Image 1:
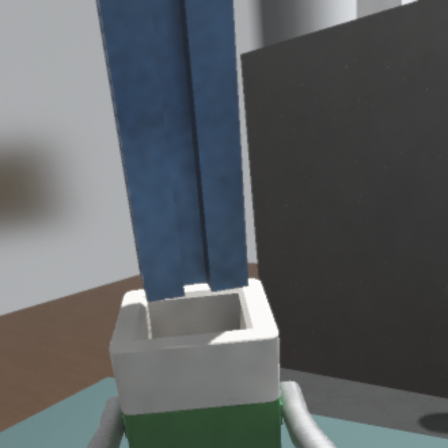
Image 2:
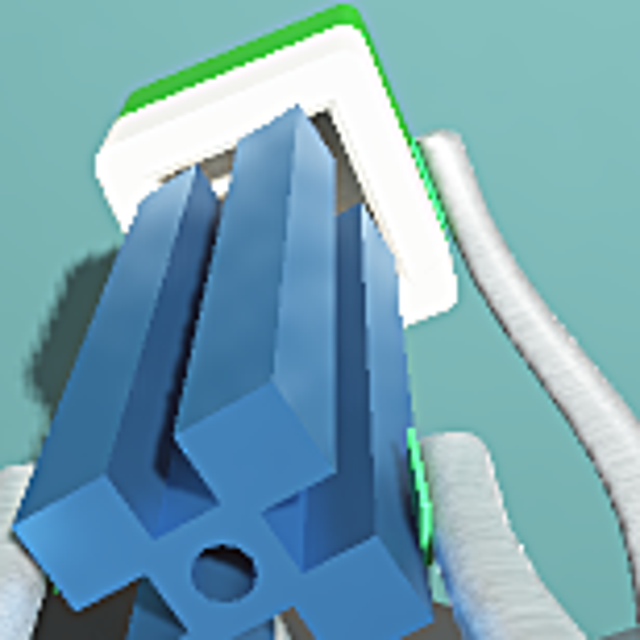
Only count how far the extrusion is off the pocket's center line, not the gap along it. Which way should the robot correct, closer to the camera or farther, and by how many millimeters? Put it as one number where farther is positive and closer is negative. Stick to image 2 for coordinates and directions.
+3.5 mm

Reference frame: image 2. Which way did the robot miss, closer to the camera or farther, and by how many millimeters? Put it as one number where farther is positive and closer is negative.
-3.5 mm

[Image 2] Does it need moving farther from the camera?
Yes.

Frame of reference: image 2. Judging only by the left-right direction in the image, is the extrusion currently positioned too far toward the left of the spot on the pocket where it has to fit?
Yes

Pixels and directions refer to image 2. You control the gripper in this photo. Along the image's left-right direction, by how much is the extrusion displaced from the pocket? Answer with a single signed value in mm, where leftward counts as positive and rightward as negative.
+1.6 mm

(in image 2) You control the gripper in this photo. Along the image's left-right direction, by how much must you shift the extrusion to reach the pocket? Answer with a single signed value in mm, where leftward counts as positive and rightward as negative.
-1.6 mm

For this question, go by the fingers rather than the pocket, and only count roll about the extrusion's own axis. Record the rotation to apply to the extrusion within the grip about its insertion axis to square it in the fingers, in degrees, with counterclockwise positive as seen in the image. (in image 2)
-28°

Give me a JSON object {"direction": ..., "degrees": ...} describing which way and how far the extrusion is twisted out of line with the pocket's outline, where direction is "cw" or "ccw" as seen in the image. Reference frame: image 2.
{"direction": "ccw", "degrees": 9}

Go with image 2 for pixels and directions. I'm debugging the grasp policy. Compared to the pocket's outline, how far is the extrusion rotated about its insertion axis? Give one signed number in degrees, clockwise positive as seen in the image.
-9°
